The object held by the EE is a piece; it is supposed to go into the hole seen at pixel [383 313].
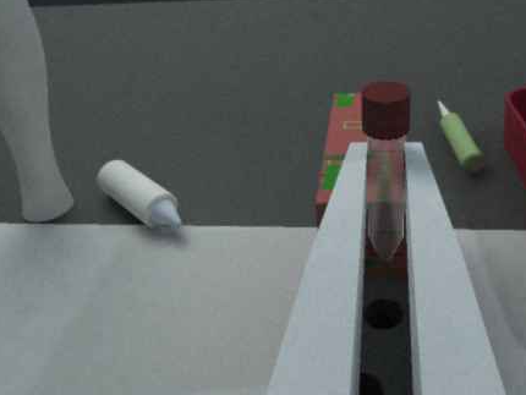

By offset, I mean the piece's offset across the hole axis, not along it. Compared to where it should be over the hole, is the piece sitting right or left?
right
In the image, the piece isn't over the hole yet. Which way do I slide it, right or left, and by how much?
Left, 1.2 mm
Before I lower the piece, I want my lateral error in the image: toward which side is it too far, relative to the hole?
The right.
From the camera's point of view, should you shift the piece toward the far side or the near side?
The near side
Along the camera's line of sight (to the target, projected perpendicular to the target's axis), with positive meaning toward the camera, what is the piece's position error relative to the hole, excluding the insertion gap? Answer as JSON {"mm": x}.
{"mm": -10.4}
